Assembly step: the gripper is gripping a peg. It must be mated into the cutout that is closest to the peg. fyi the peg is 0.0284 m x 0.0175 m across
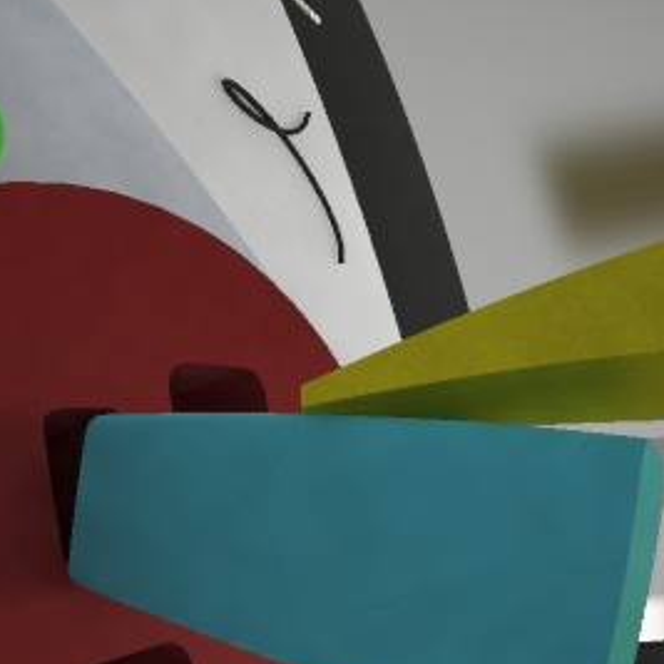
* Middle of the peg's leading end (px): (120, 503)
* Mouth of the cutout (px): (94, 486)
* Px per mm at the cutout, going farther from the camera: 4.6
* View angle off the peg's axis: 34°
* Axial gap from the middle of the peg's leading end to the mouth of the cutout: 6 mm
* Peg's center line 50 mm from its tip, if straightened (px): (379, 444)
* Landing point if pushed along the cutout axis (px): (100, 508)
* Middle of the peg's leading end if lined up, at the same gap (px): (115, 480)

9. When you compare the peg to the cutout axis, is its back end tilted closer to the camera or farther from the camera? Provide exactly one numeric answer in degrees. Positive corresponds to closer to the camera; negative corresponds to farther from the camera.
5

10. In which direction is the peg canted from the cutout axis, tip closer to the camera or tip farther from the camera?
Farther

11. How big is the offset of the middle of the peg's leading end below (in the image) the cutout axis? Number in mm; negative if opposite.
4

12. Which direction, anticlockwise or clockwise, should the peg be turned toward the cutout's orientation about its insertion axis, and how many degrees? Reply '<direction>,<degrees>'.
anticlockwise,11

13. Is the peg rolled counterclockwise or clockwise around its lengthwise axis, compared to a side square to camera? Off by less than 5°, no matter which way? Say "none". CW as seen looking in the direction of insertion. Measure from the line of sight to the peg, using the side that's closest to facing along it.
none

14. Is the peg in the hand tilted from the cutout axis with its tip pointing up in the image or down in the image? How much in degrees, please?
Up, 13°

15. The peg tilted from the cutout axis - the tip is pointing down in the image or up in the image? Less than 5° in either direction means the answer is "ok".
Up
